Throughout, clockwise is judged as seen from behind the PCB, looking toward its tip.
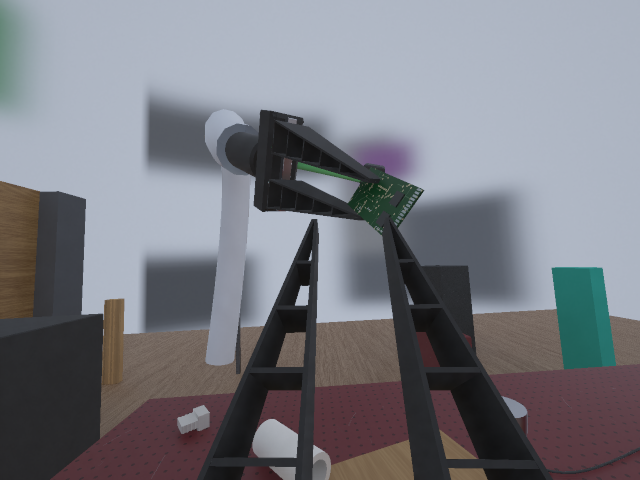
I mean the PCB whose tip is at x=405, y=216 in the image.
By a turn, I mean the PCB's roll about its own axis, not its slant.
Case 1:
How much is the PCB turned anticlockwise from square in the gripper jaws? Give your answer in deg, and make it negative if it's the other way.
22
